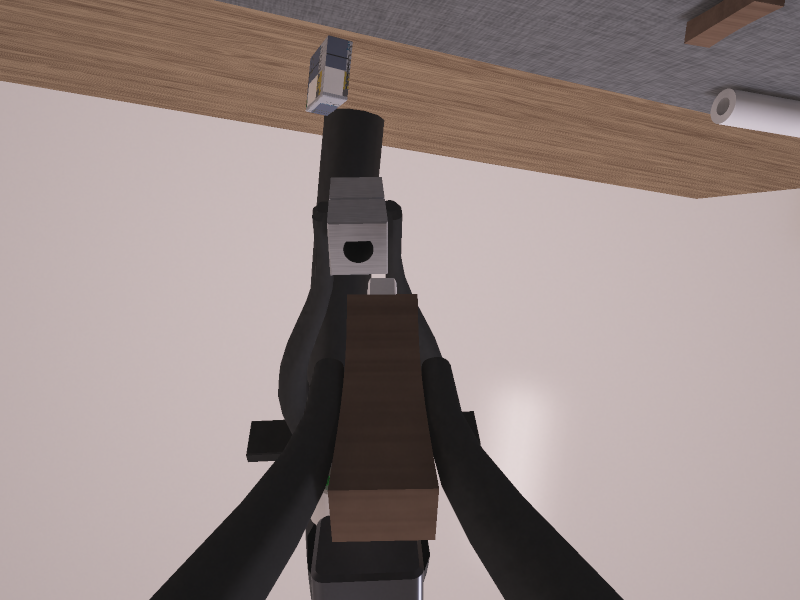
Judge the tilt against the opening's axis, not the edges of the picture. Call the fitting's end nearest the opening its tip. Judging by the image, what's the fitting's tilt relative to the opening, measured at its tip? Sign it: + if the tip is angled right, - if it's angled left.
3°
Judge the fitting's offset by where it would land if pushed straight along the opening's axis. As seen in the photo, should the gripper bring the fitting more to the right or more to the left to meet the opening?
It should bring it more to the left.
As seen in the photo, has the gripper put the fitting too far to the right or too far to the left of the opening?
It has put it too far to the right.
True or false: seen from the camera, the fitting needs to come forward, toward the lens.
True
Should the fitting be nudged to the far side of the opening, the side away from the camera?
No
